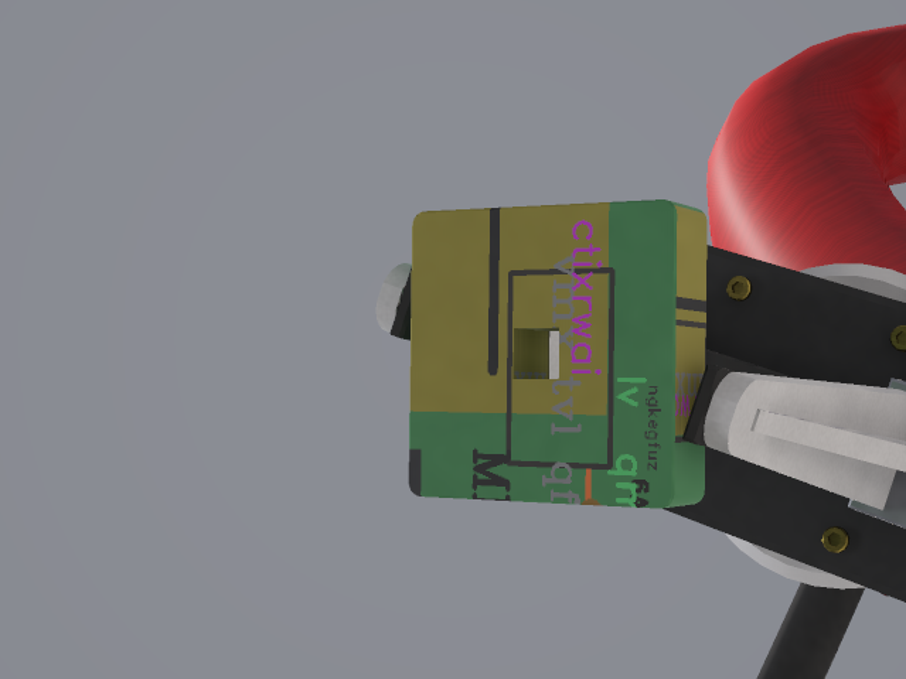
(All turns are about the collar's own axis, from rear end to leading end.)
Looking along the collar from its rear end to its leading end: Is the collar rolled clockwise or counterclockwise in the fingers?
clockwise

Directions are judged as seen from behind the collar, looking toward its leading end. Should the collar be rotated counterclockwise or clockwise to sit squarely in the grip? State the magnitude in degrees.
counterclockwise, 17 degrees

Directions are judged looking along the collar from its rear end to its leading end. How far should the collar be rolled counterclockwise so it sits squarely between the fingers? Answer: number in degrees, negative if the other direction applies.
17
